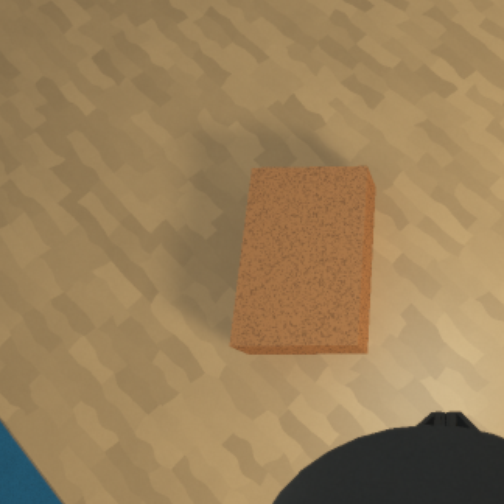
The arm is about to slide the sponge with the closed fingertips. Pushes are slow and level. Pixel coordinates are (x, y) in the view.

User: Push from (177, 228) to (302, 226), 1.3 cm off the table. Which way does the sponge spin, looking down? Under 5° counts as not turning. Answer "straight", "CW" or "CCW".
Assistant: CW
